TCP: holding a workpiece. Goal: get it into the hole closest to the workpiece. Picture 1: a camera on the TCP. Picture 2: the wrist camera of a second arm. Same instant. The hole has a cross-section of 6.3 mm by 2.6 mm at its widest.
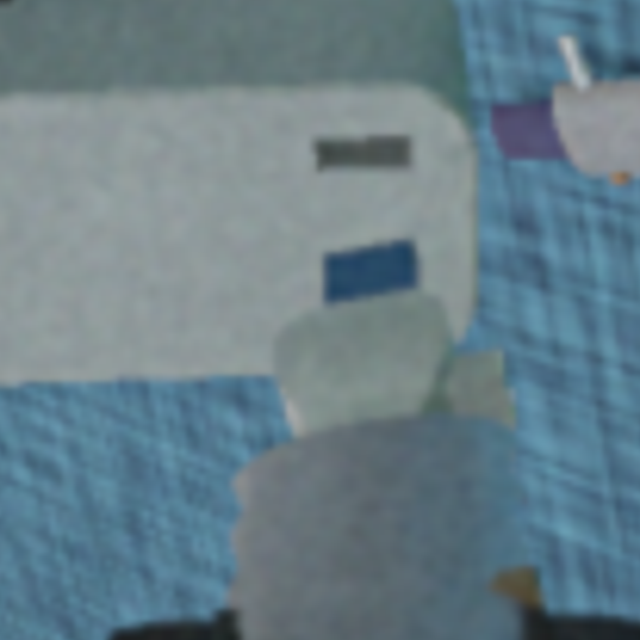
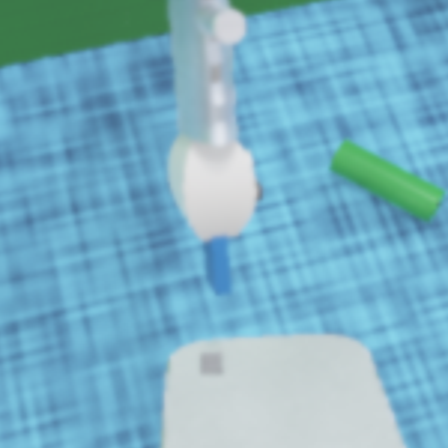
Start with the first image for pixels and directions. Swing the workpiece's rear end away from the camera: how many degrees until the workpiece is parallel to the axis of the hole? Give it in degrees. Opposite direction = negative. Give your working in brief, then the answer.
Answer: Tip at [371, 256]
20 mm back along its center line: [375, 483]
If it were straight, that would be at [384, 491]
The difference has a component of 8.1 px towards the camera
At about 14.19 px/mm, that's 8.1 / 14.19 = 0.6 mm
Its rear end leans asin(0.6 / 20) = 2° that way, so its tip points away from the camera
Answer: 2
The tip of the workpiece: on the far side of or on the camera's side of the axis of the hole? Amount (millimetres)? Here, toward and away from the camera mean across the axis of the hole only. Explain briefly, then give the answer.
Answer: The first image: tip at [371, 256], hole at [364, 153]
The second image: tip at [218, 286], hole at [211, 363]
Let g be the gap along the axis, d the offset away from the first image's camera, and s the offset to the right in the first image
s ≈ 0.1 mm
In the first image it looks 6.3 mm out along the axis: 0.58 g + 0.81 d = 6.3
In the second image it looks 8.5 mm out along the axis: 0.91 g + 0.01 d + 0.41 s = 8.5
Solving: g = 9.3 mm, d = 1.1 mm
Answer: Far side, 1.1 mm
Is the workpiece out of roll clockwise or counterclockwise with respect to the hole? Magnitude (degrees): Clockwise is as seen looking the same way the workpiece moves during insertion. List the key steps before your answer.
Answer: Across its tip, its midline runs from [327, 264] to [416, 248]
Matched to the hole, that would run from [326, 257] to [417, 255]
So it's rolled about 12° counterclockwise
Answer: Counterclockwise, 12°
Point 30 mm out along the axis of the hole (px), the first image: [382, 485]
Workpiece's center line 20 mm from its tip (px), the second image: [205, 114]
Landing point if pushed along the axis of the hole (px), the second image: [221, 361]
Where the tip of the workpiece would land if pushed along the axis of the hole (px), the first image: [367, 167]
